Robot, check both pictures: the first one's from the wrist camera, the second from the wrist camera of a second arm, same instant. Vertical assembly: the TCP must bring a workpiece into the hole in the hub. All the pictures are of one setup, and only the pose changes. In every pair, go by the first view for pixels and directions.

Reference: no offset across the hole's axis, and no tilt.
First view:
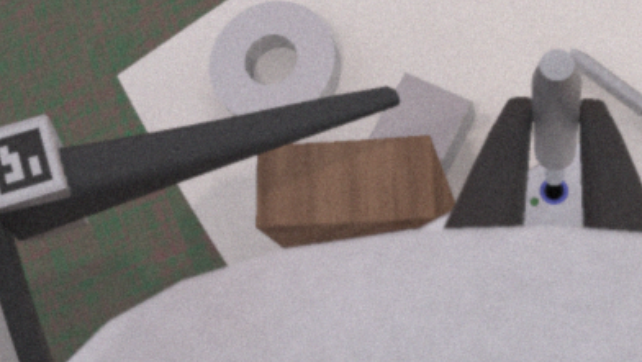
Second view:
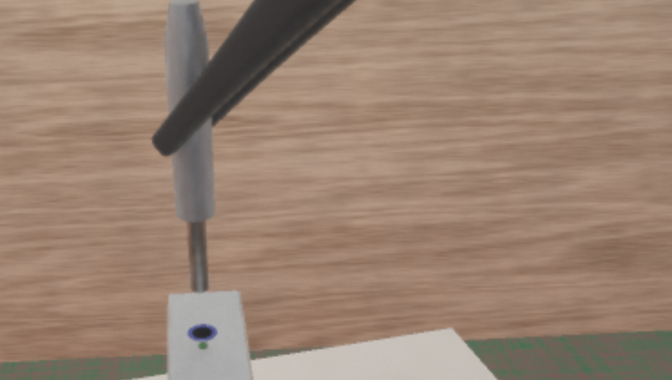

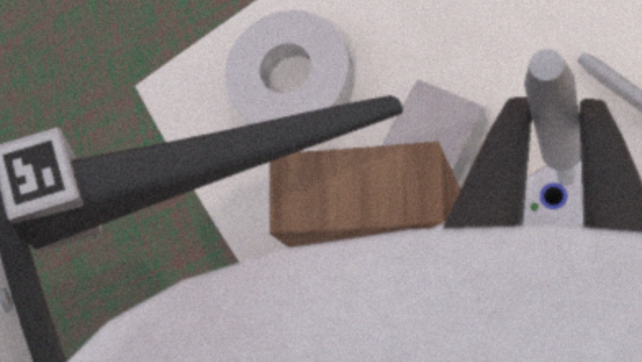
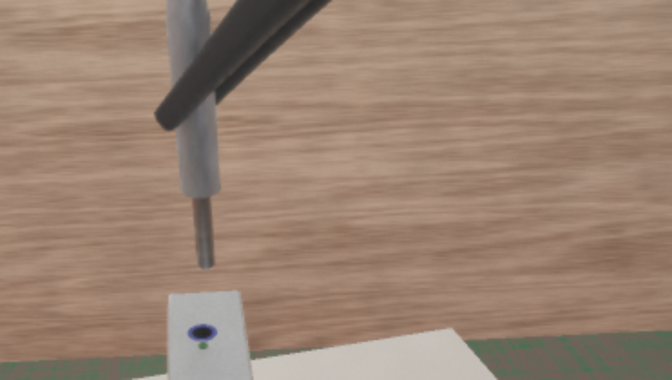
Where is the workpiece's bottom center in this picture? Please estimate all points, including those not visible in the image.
(566, 177)
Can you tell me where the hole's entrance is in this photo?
(553, 196)
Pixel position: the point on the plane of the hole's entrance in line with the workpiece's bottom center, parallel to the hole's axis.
(567, 196)

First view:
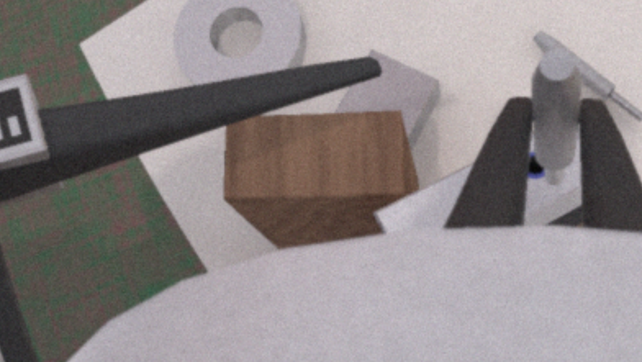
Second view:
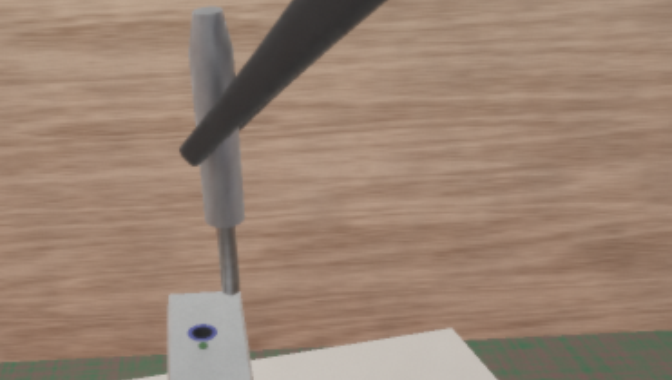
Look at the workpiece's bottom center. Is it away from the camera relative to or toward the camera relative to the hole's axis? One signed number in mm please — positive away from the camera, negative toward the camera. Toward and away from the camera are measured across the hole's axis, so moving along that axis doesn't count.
-5
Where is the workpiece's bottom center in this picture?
(554, 177)
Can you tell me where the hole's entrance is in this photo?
(535, 165)
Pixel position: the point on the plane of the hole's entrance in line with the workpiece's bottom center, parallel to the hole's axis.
(551, 189)

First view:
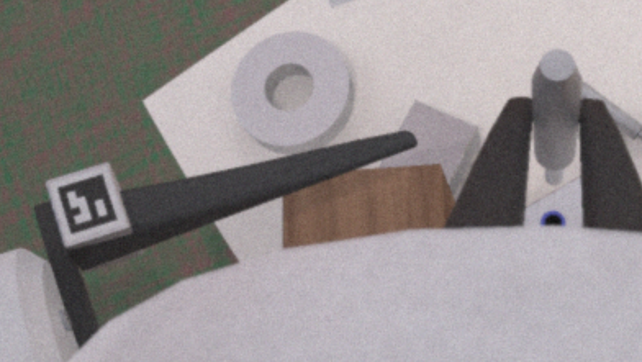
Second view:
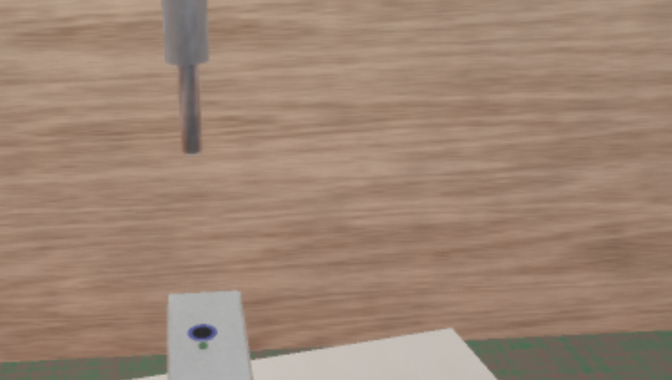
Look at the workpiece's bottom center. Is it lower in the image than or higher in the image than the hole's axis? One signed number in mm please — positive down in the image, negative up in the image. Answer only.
0
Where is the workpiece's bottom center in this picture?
(554, 177)
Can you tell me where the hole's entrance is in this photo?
(553, 222)
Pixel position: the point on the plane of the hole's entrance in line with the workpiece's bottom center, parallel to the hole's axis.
(553, 222)
